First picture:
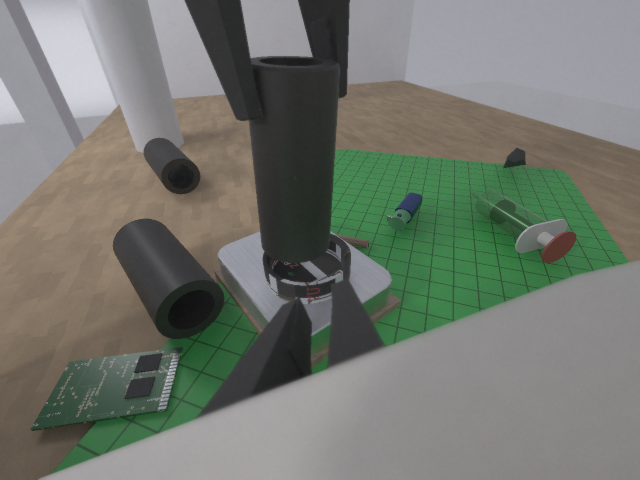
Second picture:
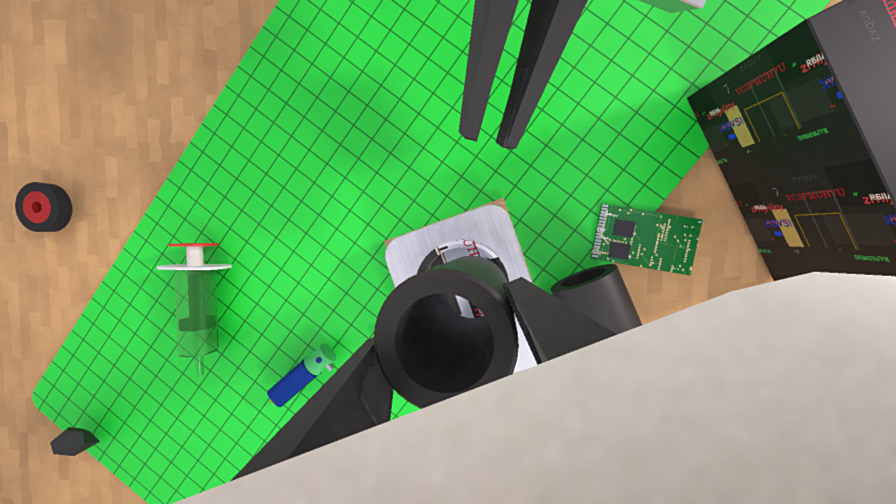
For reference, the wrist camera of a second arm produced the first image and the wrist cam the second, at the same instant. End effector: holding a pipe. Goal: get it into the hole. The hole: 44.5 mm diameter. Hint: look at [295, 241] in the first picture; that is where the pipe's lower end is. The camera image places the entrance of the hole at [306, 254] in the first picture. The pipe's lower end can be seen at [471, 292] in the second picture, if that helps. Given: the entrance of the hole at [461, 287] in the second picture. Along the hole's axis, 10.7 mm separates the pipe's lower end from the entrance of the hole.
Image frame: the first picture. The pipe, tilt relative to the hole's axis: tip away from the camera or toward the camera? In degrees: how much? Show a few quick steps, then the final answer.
If it were straight, the pipe would be seen about 55° from end-on
It's seen about 53° from end-on
Its tail end leans 55 - 53 = 2° toward the camera, so its tip points away from the camera
=> Away, 2°
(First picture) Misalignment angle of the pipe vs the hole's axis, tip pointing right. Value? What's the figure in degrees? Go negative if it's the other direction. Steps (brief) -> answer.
Tip at [295, 241]
50 mm back along its center line: [294, 157]
If it were straight, that would be at [288, 156]
The difference has a component of 5.2 px right
At about 2.08 px/mm, that's 5.2 / 2.08 = 2.5 mm
Its tail end leans asin(2.5 / 50) = 3° that way, so its tip points left
=> -3
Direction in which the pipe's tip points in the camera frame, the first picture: [-0.03, 0.81, 0.59]
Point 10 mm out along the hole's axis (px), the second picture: [460, 290]
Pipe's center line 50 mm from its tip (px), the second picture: [460, 312]
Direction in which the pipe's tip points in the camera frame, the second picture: [0.15, -0.03, 0.99]
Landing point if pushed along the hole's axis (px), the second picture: [472, 289]
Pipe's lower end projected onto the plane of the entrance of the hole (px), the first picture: [296, 255]
